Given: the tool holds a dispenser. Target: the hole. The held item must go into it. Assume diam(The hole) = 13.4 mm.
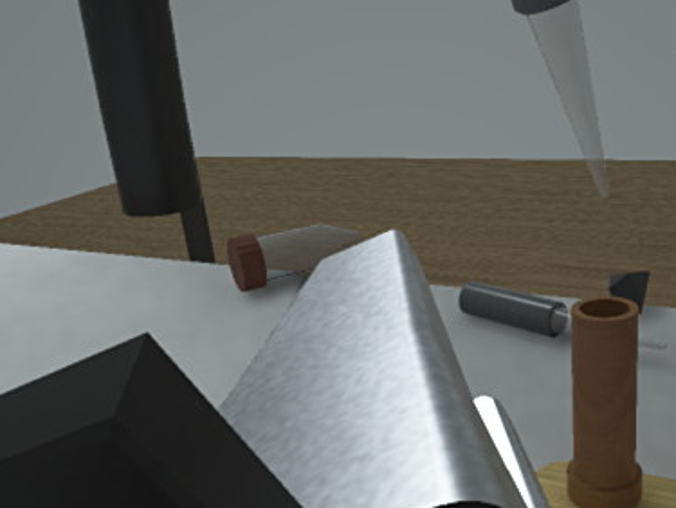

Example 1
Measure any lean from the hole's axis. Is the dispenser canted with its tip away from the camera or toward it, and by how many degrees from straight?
Tip away from the camera, 15°

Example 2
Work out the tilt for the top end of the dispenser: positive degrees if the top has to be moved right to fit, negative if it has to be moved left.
+14°

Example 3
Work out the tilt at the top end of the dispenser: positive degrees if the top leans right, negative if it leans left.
-14°

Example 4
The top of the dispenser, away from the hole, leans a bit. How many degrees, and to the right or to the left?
14° to the left
